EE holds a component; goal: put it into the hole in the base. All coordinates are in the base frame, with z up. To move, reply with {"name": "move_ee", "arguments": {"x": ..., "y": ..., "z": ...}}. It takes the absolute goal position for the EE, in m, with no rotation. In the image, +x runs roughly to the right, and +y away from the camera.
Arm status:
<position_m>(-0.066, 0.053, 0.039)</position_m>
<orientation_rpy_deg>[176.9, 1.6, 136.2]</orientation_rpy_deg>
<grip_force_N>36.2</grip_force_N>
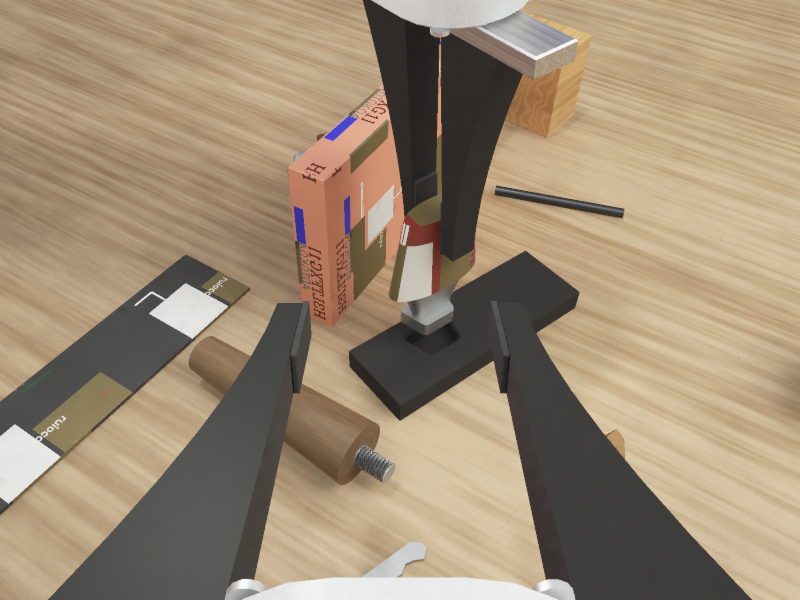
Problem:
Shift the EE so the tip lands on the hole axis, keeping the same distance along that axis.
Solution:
{"name": "move_ee", "arguments": {"x": -0.063, "y": 0.053, "z": 0.039}}
